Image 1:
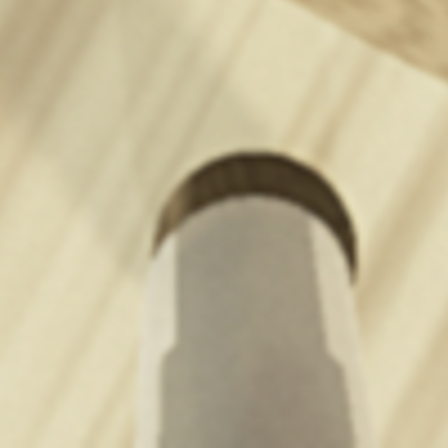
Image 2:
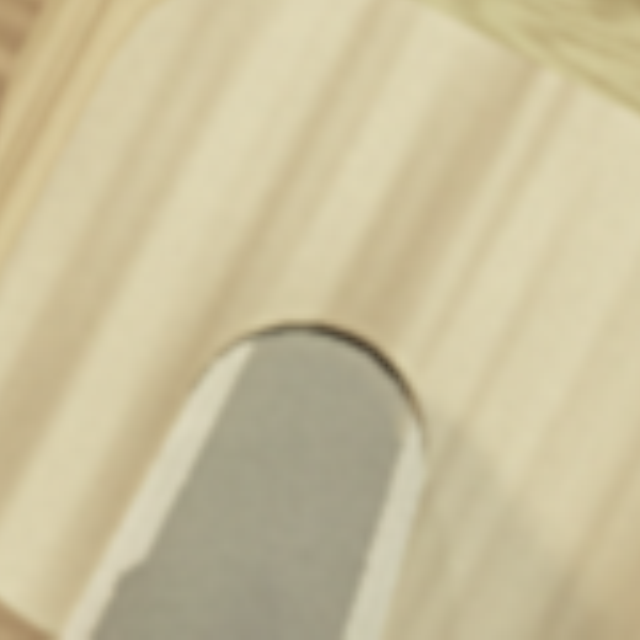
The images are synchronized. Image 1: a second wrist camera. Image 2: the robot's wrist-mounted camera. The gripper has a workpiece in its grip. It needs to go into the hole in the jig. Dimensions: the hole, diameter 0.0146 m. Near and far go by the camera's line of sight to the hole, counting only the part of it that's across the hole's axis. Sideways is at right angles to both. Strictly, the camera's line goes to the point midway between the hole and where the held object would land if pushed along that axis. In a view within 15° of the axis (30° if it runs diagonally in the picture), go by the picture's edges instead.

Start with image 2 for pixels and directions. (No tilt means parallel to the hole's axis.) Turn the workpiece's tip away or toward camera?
toward
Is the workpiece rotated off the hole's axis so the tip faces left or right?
right
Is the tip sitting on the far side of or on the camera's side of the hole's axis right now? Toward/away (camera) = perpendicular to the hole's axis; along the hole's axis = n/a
camera's side
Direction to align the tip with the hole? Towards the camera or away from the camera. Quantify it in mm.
1.4 mm away
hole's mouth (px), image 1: (255,253)
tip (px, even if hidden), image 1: (246,294)
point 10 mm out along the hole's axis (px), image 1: (228,309)
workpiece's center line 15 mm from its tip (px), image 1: (252,388)
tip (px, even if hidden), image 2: (304,447)
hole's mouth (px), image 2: (302,445)
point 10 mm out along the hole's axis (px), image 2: (311,515)
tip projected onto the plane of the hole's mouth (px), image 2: (301,422)
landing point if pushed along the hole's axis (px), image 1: (256,273)
